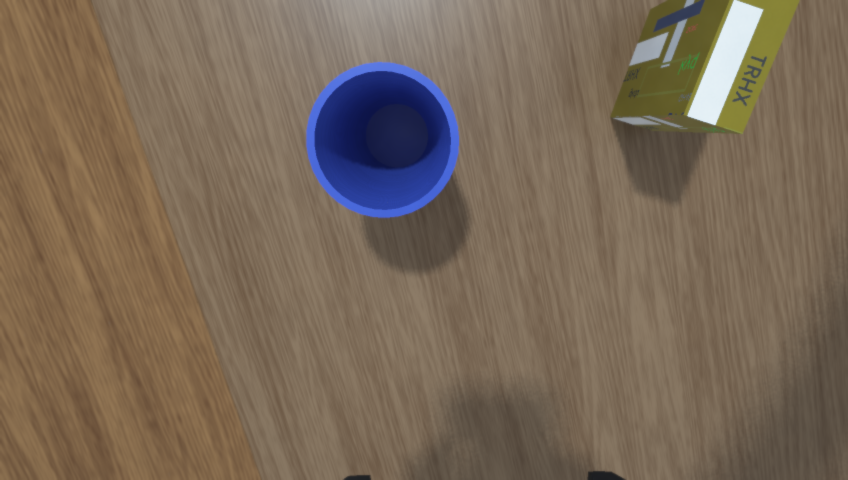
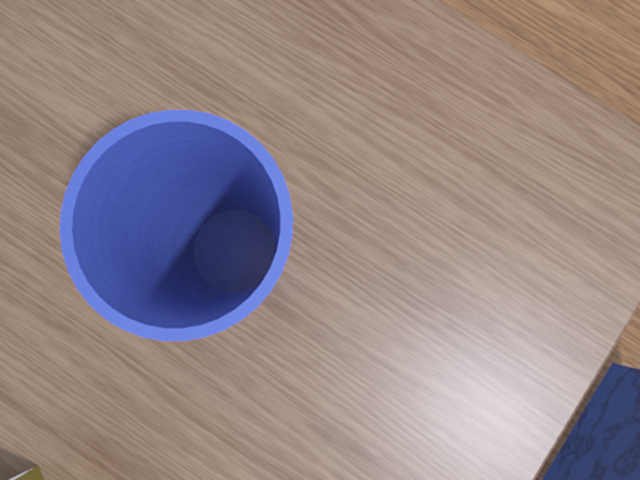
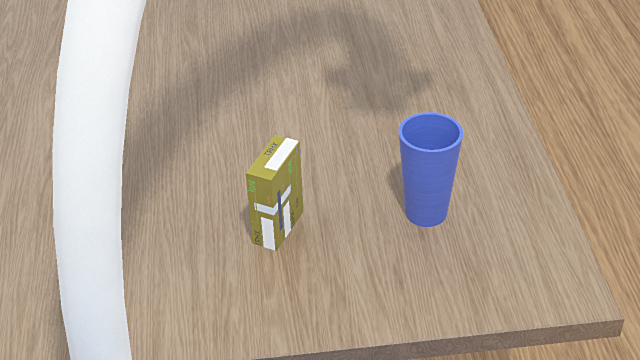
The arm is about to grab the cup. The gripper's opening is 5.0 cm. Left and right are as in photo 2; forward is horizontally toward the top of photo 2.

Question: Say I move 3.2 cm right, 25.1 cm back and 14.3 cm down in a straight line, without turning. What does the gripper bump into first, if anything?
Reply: Nothing
